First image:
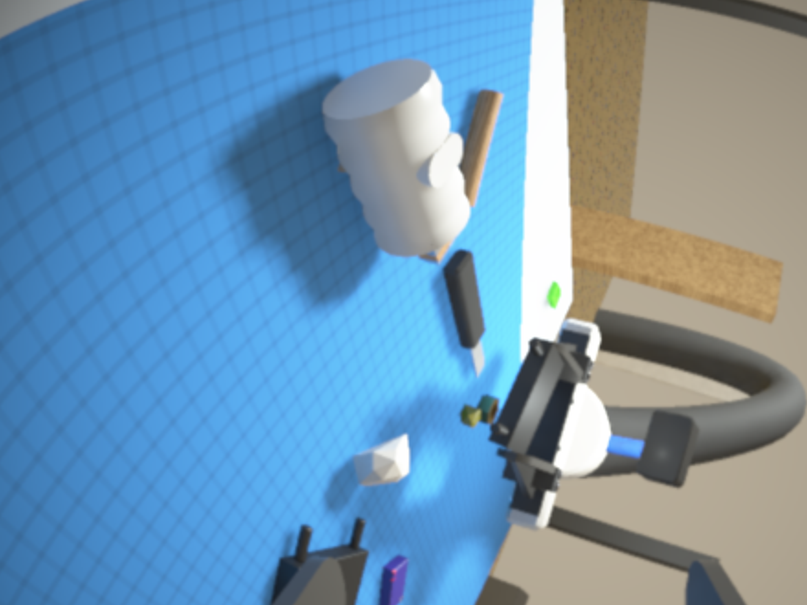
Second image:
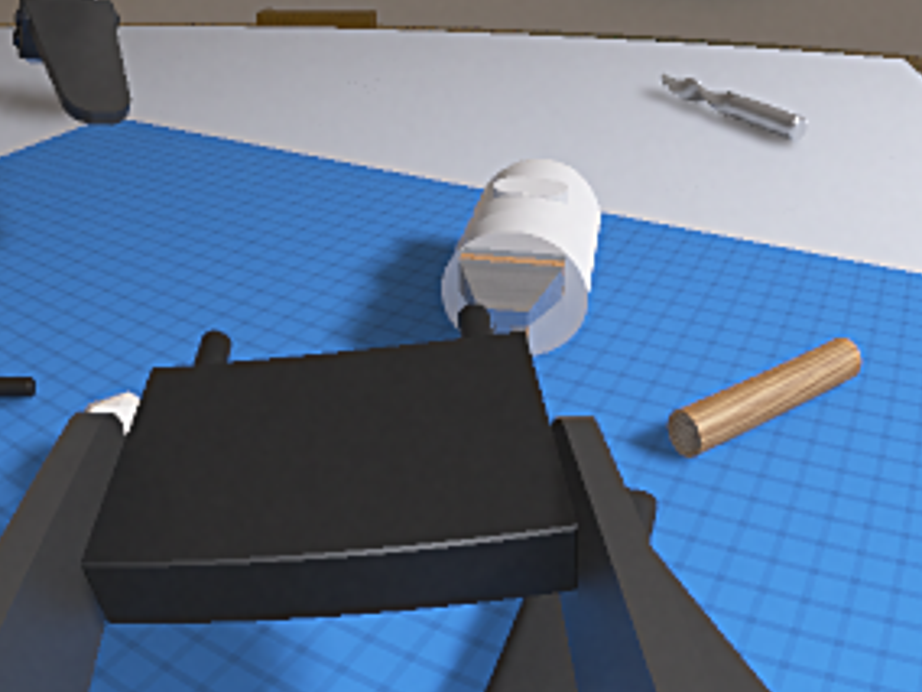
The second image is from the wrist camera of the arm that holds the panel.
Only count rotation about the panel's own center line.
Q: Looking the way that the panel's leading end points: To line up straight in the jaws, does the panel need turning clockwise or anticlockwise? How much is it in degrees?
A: 7° clockwise
